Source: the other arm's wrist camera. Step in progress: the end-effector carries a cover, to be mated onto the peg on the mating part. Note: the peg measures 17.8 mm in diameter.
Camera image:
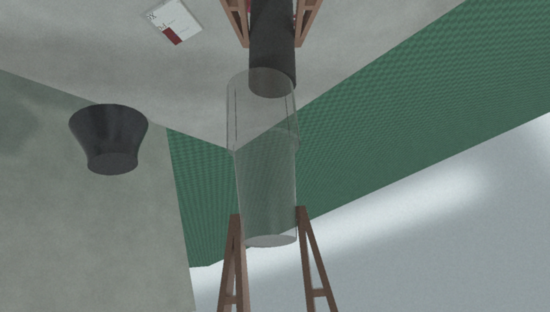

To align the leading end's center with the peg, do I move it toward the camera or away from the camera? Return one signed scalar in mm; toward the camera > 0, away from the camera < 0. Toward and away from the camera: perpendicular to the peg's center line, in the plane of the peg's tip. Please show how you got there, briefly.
Leading end at [259, 91], peg at [272, 85]
Gap along the axis ≈ 3.6 mm
Pushed straight on, it lands at [259, 82]
Its miss has a component of 2.3 px toward the camera
Scale that way ≈ 1.62 px/mm
Offset = 2.3 / 1.62 = 1.4 mm
Final answer: -1.4
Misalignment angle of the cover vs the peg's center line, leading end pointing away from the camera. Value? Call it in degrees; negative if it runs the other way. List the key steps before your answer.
If it were straight, the cover would be seen about 56° from end-on
It's seen about 50° from end-on
Its tail end leans 56 - 50 = 6° toward the camera, so its leading end points away from the camera
Final answer: +6
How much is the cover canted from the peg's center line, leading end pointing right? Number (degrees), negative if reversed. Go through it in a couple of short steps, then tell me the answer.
Leading end at [259, 91]
50 mm back along its center line: [268, 226]
If it were straight, that would be at [258, 230]
The difference has a component of 10.2 px right
At about 3.35 px/mm, that's 10.2 / 3.35 = 3.0 mm
Its tail end leans asin(3.0 / 50) = 3° that way, so its leading end points left
Final answer: -3
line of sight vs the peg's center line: 55 degrees
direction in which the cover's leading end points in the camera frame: [-0.07, -0.89, 0.45]
